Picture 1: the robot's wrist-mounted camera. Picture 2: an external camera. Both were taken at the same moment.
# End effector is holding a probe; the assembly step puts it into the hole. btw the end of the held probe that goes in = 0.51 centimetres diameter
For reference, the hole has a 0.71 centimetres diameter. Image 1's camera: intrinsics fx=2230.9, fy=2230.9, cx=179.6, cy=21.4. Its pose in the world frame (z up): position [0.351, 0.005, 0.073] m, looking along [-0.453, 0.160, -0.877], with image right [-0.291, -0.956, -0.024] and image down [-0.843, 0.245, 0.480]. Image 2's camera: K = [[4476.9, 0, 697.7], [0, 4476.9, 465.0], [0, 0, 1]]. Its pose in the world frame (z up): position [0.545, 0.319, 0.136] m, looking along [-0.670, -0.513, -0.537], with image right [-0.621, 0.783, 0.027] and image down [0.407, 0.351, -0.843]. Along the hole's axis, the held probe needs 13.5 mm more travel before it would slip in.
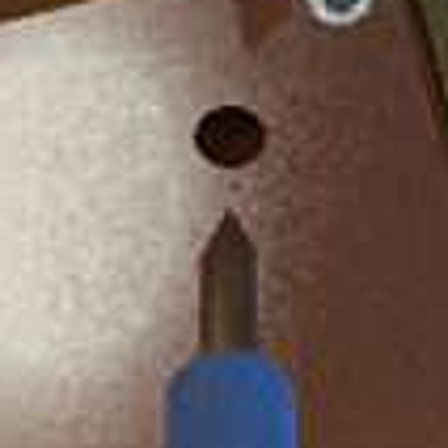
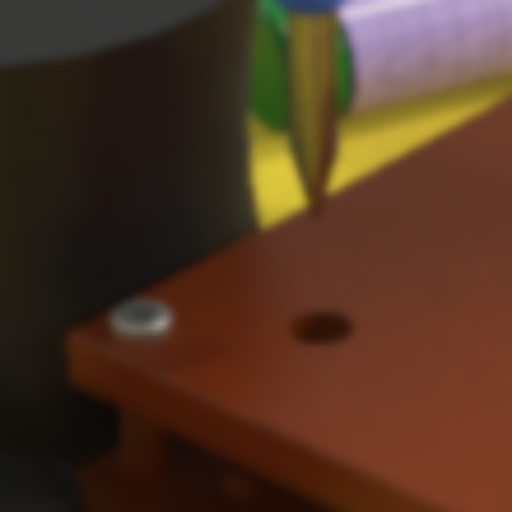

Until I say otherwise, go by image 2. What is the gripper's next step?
It's lined up and straight, so slide it straight in.
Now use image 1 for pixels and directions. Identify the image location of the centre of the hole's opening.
[230, 137]
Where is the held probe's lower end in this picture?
[229, 212]
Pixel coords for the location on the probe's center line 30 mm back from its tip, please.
[229, 425]
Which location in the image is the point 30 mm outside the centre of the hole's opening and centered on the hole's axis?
[228, 325]
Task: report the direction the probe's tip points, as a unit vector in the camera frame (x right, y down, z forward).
[0.02, -0.48, 0.88]
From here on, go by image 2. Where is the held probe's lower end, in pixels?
[315, 218]
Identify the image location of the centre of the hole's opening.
[320, 328]
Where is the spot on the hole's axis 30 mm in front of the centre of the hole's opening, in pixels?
[315, 77]
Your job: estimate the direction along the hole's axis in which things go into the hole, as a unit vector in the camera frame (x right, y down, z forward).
[-0.03, 0.84, 0.54]
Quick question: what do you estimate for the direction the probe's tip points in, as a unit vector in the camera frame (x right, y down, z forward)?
[-0.03, 0.84, 0.53]
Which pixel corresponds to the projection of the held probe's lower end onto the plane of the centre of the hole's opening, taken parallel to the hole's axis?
[318, 328]
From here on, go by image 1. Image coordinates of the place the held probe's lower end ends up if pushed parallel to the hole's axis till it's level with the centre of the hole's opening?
[230, 134]
